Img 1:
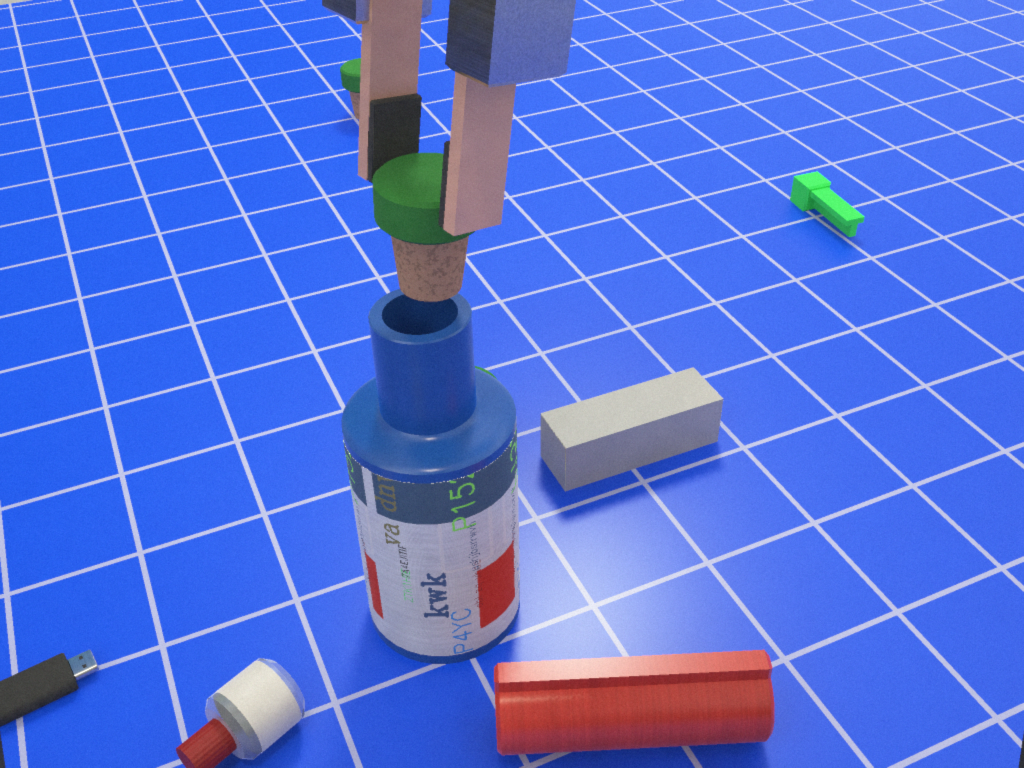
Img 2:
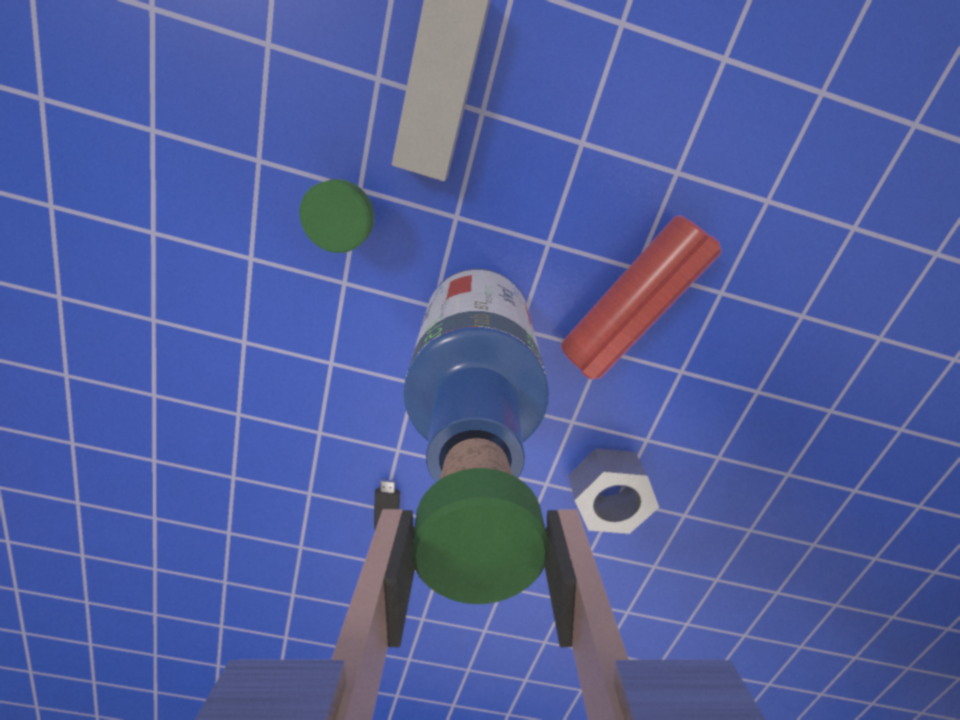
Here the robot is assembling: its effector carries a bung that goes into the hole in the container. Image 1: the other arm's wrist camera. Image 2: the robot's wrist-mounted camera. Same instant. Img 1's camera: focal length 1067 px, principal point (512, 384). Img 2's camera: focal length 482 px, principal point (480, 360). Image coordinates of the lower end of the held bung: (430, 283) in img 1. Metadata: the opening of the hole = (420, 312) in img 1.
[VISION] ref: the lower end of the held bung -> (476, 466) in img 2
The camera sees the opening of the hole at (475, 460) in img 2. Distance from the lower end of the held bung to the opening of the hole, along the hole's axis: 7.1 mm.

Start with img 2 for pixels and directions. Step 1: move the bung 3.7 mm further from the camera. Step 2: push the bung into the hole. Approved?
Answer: No. Tilt the bung's rear end 2° to the left and 2° further from the camera, pivoting on its leading end. Then make that move, and slide it straight in.
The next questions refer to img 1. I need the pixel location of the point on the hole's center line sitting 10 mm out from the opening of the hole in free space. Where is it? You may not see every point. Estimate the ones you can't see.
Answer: (417, 279)
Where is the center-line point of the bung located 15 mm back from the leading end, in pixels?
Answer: (429, 231)
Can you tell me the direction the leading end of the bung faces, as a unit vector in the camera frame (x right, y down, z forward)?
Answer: [-0.04, 0.78, 0.62]
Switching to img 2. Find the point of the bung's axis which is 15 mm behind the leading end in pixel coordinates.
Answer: (478, 506)
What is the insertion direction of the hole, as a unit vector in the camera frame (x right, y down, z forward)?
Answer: [0.00, -0.42, 0.91]
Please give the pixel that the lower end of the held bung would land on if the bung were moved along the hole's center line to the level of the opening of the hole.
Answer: (476, 449)
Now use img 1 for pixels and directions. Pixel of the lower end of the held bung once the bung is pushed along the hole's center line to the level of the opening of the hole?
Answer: (432, 307)
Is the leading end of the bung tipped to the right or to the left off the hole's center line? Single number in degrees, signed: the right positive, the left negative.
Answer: -3
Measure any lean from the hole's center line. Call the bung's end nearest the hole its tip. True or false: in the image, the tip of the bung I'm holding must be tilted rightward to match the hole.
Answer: True
